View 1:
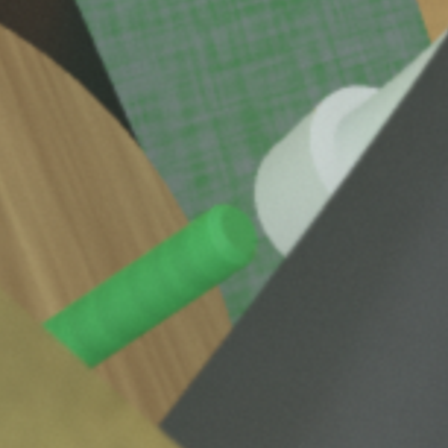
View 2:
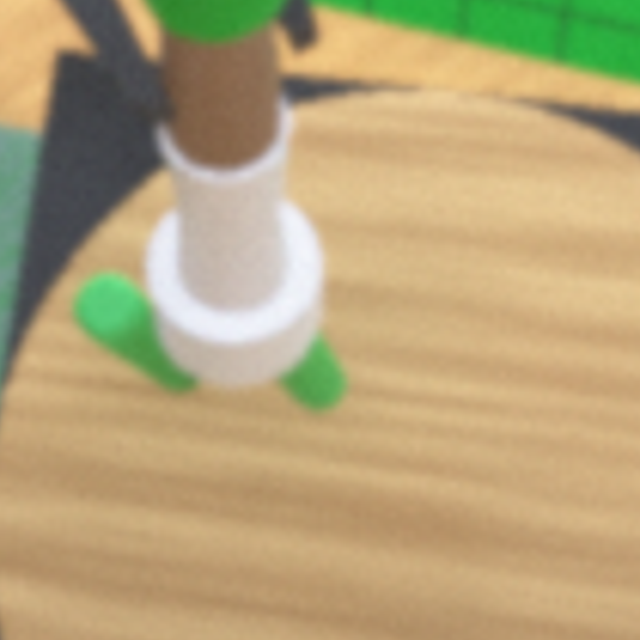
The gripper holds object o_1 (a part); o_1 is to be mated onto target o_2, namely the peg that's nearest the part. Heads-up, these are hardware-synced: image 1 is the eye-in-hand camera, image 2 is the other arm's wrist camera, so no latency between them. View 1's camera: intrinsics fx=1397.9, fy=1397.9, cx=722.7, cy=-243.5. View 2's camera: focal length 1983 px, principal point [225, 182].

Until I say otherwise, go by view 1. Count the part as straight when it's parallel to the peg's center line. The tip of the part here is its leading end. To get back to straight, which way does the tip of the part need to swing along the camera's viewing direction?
Toward the camera
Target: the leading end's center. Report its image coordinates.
[323, 206]
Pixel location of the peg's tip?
[239, 230]
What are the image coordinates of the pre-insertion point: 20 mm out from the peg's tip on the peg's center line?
[363, 146]
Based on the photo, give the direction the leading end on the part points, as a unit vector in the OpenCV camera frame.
[-0.67, 0.62, 0.41]
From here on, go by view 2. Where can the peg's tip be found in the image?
[276, 328]
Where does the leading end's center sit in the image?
[236, 311]
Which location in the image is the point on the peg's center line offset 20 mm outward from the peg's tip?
[258, 304]
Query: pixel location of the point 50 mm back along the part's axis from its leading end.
[220, 78]
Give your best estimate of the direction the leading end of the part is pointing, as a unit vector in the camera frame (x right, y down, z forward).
[0.04, 0.50, 0.87]
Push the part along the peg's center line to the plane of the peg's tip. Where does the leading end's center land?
[248, 325]
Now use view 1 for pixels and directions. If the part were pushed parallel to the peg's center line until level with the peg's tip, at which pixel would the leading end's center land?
[250, 254]
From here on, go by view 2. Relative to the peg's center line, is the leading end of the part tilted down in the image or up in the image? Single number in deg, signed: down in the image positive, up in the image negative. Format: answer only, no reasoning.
17.6
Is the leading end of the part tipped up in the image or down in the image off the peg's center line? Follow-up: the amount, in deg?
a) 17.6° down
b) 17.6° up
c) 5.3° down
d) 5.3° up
a
